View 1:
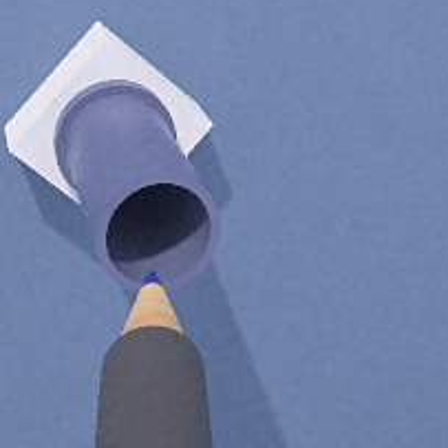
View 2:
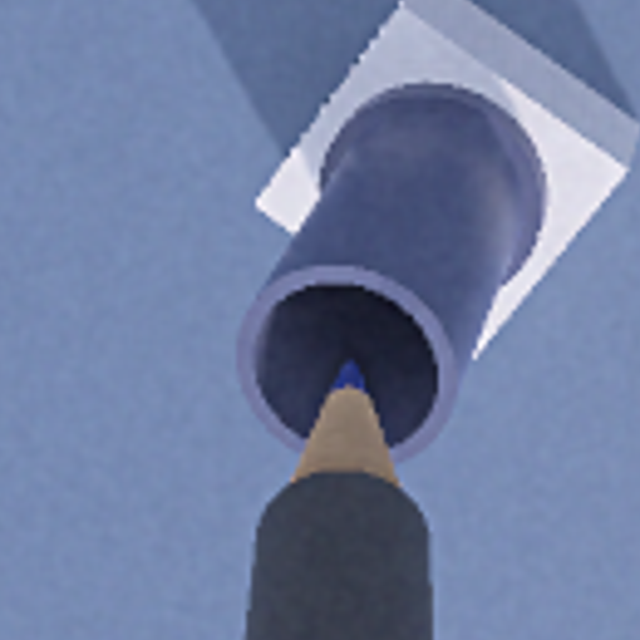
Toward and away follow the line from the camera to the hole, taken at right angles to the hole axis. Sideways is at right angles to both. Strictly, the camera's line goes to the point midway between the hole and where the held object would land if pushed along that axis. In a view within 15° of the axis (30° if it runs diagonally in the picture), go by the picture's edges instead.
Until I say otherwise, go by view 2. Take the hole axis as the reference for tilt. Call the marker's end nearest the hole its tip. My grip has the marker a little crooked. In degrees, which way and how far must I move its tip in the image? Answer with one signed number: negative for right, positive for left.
-12°

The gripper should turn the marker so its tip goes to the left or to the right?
So the tip goes to the right.

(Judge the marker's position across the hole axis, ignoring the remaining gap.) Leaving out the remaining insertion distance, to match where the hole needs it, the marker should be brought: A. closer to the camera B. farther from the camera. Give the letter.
B

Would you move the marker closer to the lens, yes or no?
No

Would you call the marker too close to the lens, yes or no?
Yes
